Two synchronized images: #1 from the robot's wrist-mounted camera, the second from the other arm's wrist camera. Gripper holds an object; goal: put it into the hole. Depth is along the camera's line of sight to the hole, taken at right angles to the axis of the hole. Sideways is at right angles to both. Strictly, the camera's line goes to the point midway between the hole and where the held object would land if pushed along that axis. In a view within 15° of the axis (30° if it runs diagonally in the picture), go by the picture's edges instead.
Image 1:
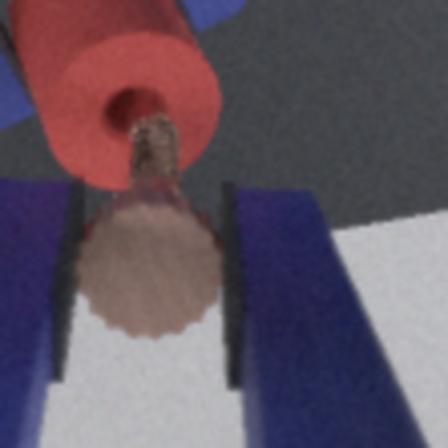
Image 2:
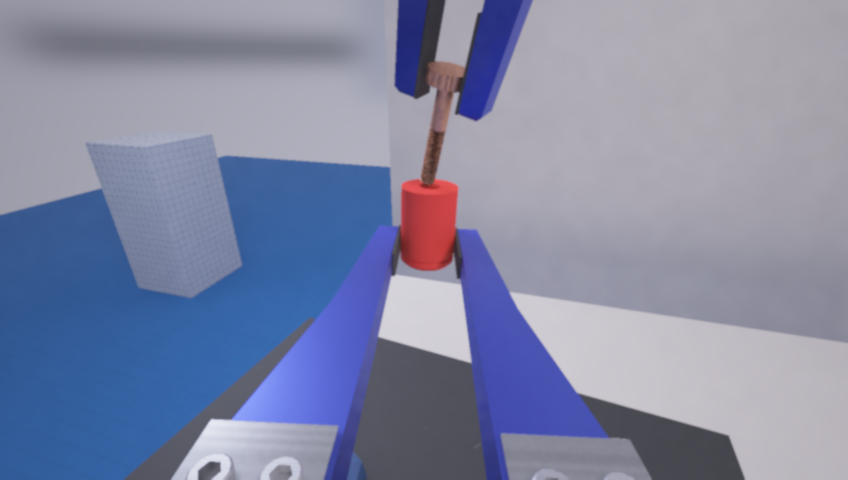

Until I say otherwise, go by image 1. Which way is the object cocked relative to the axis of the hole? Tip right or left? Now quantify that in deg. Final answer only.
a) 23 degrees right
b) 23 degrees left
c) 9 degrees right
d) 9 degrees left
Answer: c
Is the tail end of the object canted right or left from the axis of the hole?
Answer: Left
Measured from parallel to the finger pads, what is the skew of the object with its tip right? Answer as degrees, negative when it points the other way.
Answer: 0
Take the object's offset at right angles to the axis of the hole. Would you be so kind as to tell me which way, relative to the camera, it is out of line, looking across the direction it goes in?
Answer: Away from the camera
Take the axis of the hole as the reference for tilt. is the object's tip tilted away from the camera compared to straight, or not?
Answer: yes
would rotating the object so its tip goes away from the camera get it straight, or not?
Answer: no
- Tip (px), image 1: (155, 137)
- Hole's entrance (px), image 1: (133, 113)
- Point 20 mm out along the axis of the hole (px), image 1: (182, 219)
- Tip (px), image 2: (427, 180)
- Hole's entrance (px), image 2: (429, 186)
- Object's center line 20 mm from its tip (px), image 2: (439, 121)
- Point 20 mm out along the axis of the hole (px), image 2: (432, 120)
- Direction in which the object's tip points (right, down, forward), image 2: [-0.17, 0.74, 0.65]
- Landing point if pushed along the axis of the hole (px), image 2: (427, 183)
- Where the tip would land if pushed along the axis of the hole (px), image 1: (153, 132)
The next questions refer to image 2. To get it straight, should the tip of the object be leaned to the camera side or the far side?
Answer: Lean it 17° to the camera side.
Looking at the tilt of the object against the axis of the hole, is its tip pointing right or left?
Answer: Left
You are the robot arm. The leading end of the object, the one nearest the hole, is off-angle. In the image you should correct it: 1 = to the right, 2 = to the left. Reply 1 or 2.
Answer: 1
